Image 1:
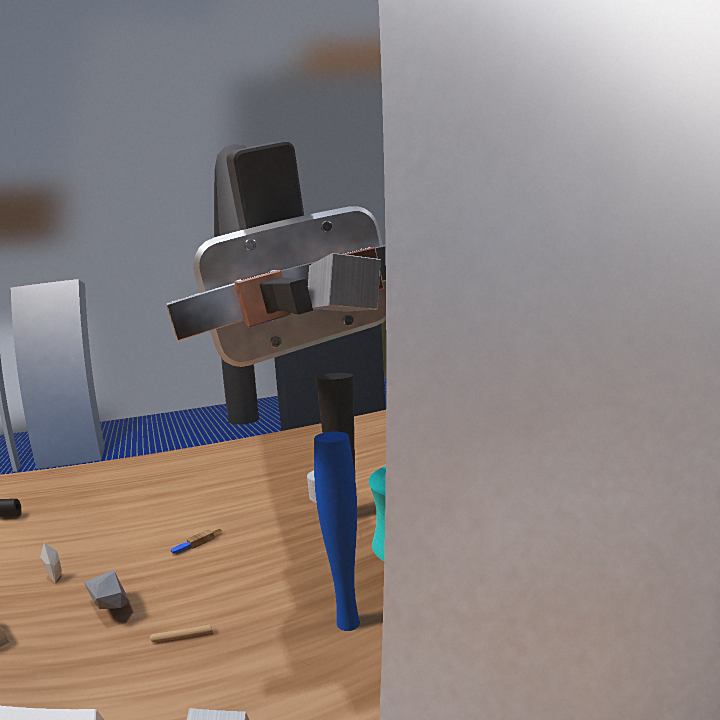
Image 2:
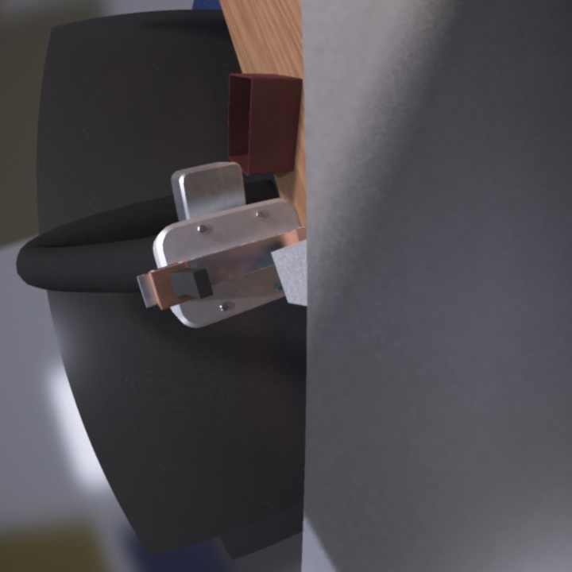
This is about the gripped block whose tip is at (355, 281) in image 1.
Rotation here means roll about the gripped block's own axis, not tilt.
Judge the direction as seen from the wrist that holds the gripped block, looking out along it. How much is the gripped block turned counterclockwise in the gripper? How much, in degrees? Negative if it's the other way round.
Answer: 20
